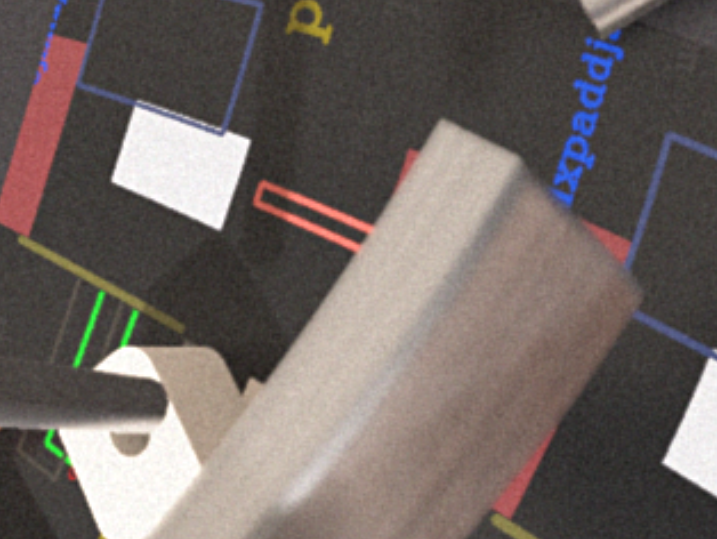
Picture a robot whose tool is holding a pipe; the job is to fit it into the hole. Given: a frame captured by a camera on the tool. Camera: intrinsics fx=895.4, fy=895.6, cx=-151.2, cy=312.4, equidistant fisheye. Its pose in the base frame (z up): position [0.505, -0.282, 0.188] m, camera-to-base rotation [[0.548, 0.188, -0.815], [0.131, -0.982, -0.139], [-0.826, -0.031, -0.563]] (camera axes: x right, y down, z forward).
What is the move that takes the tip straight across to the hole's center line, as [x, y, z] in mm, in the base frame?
[-9.5, -8.9, 0.0]
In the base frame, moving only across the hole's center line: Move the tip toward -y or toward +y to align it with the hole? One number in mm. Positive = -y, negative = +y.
+8.9
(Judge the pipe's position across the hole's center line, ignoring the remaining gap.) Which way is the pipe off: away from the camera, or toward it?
toward
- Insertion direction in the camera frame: [0.83, 0.03, 0.56]
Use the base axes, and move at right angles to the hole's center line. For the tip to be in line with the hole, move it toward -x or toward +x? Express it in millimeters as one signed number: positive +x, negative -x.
-9.5
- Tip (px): [144, 404]
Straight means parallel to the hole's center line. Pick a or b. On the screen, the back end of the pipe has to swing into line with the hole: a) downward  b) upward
a
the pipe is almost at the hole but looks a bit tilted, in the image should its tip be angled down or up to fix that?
its tip should be angled up.
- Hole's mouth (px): [130, 431]
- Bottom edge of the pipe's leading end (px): [145, 433]
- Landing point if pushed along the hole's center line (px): [171, 402]
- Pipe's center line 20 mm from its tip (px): [88, 399]
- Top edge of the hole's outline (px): [128, 404]
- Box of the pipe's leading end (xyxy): [121, 376, 168, 433]
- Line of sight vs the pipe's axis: 32.0°
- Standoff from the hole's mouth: 9.8 mm
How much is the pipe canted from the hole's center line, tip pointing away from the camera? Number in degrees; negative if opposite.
+5.4
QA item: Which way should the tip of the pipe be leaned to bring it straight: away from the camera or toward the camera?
The tip should be leaned 5.4° toward the camera.
